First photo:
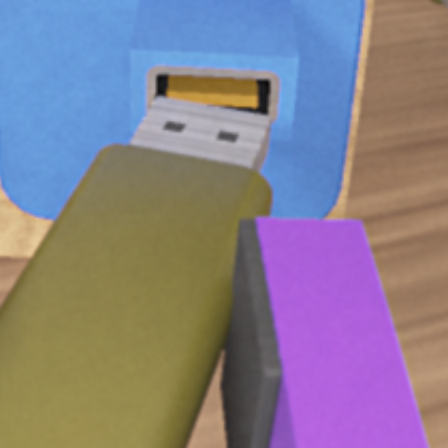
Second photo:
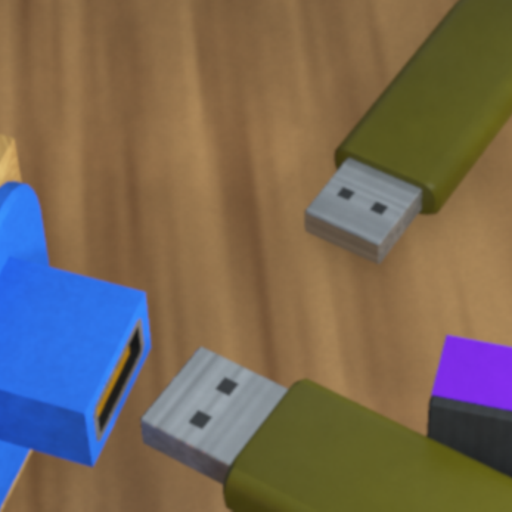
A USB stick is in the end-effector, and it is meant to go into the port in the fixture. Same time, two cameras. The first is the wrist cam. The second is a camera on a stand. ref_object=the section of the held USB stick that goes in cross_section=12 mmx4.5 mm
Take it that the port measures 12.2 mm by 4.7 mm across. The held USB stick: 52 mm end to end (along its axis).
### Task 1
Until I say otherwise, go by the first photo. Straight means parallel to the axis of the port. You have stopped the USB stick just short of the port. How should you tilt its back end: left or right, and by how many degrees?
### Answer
Right, 12.9°
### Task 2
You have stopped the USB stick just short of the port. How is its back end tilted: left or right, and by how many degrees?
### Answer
Left, 12.9°
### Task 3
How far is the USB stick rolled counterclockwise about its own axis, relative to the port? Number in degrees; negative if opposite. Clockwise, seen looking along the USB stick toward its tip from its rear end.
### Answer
-1.2
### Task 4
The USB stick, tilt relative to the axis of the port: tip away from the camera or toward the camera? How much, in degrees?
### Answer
away, 0.9°
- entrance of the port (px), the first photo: (212, 95)
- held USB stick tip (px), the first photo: (212, 124)
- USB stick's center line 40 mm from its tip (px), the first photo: (86, 381)
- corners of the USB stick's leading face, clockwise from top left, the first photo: (156, 94), (272, 115), (268, 154), (154, 132)
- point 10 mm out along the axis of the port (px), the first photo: (212, 143)
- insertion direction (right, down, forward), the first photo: [0.10, -0.63, 0.77]
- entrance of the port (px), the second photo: (119, 379)
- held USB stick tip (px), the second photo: (171, 393)
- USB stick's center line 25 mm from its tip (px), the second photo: (368, 493)
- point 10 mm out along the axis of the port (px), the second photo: (203, 402)
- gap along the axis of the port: 0.0062 m
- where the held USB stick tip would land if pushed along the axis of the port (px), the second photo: (119, 379)
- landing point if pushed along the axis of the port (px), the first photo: (212, 95)
